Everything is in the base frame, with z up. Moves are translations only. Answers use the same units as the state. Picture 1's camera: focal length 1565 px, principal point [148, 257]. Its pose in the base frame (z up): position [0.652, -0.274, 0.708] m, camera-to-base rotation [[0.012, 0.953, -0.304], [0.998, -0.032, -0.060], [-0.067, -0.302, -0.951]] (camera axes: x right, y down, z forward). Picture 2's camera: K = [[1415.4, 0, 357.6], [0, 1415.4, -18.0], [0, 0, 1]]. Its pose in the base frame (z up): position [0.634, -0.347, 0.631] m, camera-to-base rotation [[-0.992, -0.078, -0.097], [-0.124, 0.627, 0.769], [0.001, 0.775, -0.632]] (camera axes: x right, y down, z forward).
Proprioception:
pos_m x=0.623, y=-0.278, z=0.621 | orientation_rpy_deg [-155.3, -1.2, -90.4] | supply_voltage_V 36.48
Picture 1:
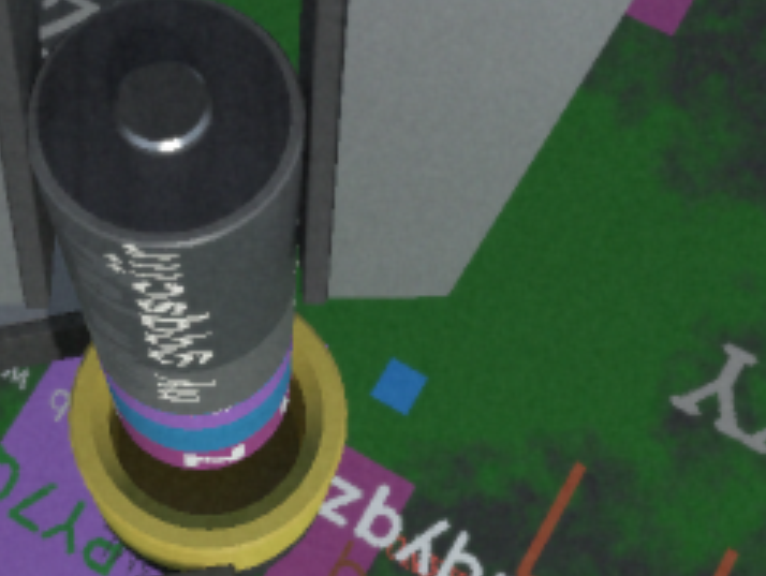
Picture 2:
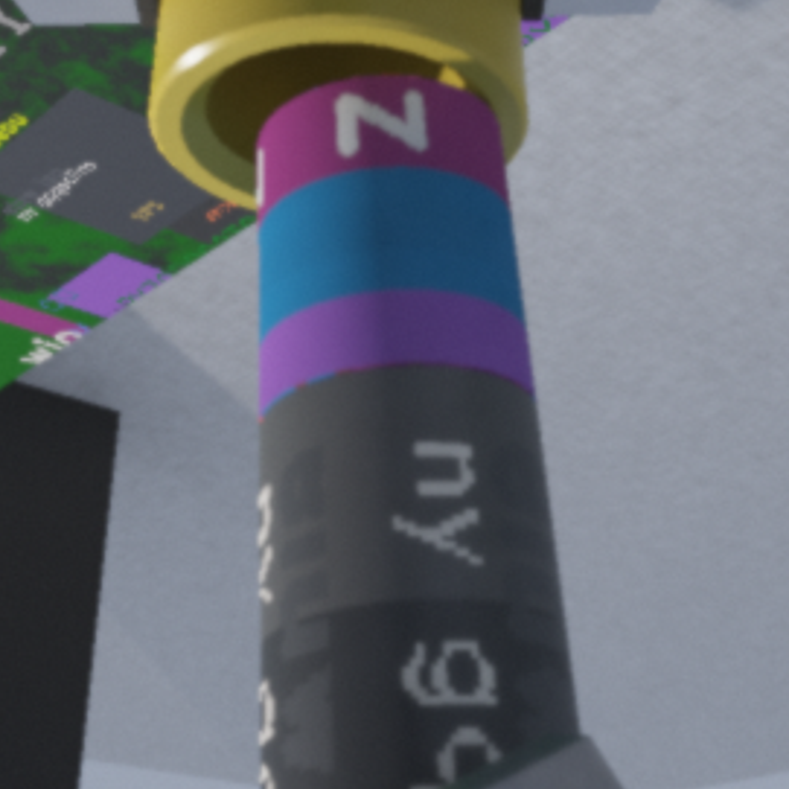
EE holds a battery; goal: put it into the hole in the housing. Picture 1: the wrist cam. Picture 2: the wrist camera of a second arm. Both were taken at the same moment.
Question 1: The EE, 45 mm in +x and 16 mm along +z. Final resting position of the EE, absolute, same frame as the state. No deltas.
x=0.668, y=-0.278, z=0.637
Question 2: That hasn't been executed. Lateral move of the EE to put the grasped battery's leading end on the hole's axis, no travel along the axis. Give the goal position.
x=0.625, y=-0.278, z=0.621
